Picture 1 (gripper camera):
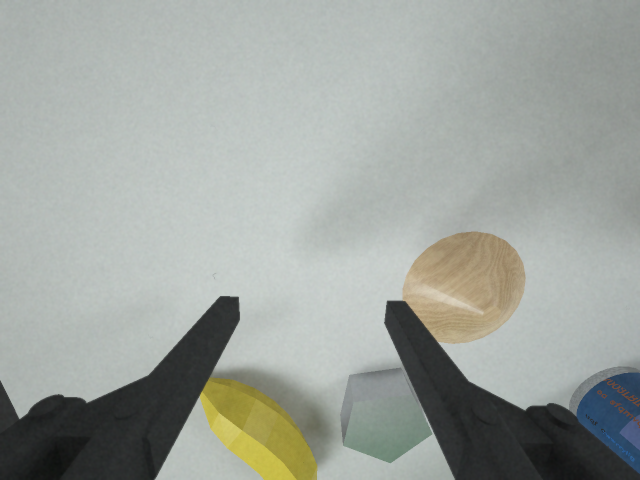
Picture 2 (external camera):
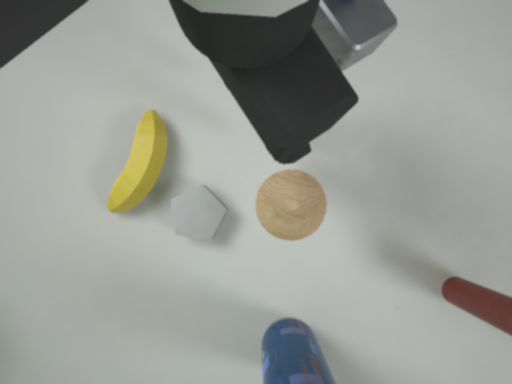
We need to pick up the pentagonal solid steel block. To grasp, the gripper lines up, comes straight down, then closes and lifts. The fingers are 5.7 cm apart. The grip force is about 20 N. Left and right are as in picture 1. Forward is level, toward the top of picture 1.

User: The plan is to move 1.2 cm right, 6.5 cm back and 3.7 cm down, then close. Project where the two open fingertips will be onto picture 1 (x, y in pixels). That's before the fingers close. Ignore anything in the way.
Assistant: (288, 372) and (381, 374)

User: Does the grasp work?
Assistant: No

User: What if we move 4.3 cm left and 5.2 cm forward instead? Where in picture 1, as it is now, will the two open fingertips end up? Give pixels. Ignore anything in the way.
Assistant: (94, 169) and (267, 175)
